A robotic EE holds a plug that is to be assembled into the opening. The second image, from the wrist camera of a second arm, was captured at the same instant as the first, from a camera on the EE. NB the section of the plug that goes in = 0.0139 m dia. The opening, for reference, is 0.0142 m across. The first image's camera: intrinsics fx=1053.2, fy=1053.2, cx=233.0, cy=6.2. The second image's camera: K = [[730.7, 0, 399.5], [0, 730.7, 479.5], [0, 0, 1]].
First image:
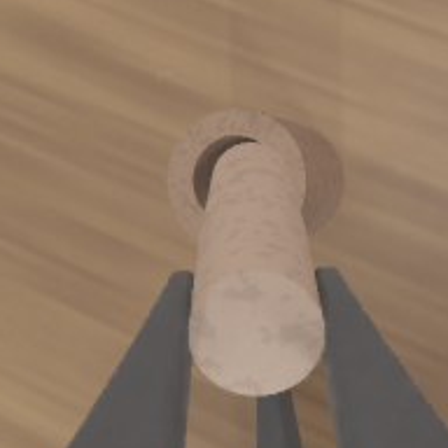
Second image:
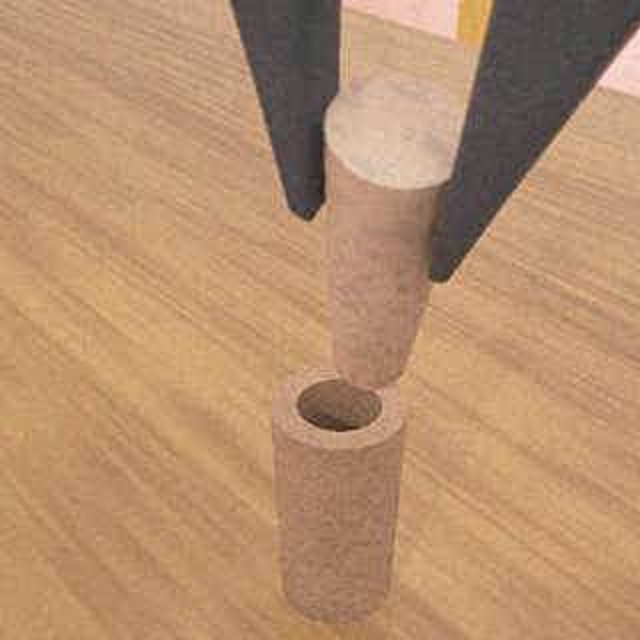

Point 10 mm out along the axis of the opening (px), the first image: (220, 180)
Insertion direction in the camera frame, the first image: [0.23, 0.16, 0.96]
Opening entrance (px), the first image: (235, 180)
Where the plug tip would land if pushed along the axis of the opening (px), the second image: (367, 412)
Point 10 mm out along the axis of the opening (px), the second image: (340, 353)
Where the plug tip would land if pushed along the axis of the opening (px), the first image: (266, 179)
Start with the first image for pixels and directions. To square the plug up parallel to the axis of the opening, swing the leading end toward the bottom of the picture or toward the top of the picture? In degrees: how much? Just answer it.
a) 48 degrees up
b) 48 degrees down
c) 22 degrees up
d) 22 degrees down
d
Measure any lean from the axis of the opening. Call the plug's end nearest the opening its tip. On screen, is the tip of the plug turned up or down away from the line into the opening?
up
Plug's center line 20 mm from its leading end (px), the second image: (380, 276)
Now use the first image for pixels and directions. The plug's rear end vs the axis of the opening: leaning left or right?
Right
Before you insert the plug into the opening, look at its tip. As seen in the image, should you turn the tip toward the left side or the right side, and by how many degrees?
The right side, 12 degrees
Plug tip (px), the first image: (251, 179)
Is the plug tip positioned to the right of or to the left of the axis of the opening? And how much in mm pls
5 mm right
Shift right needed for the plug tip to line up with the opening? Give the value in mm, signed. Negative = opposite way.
-5
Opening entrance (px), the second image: (339, 404)
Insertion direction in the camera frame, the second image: [-0.07, 0.73, 0.68]
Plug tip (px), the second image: (369, 356)
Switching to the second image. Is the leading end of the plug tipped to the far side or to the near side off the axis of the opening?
Far side
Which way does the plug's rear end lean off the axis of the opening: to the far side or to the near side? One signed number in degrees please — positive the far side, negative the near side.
-26
